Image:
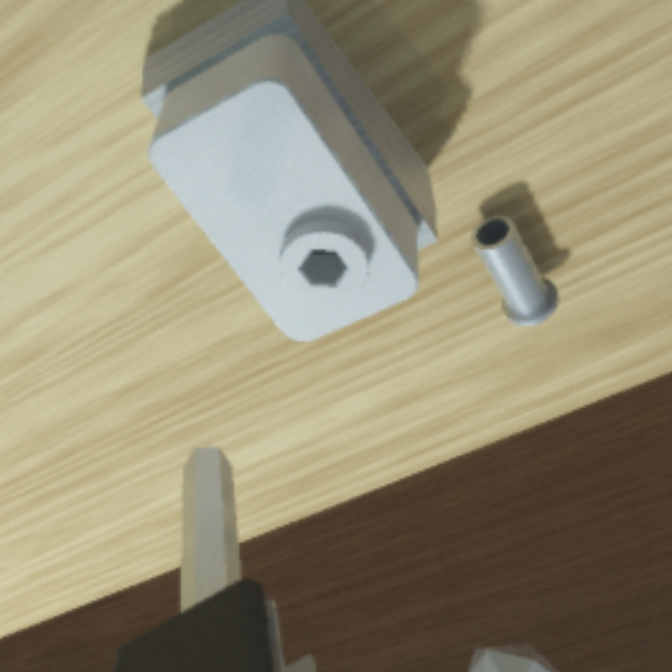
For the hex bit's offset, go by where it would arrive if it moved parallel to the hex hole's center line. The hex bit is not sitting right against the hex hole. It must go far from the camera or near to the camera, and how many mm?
Near to the camera, by 16 mm.
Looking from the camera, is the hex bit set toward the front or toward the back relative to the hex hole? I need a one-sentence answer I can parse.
It is set toward the back.
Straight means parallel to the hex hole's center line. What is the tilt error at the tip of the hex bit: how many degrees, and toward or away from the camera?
21° away from the camera
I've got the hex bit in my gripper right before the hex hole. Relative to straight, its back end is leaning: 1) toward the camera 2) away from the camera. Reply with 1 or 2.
1
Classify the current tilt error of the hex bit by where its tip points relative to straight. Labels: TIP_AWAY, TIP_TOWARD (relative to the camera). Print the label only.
TIP_AWAY
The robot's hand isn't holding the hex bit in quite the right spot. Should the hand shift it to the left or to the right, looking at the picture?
It should shift it to the right.
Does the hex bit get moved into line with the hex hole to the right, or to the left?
right
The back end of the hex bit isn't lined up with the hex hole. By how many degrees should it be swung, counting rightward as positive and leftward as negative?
-6°
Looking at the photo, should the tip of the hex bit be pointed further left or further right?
It should be pointed further right.
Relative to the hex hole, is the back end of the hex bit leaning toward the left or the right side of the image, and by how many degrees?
Toward the right side, 6 degrees
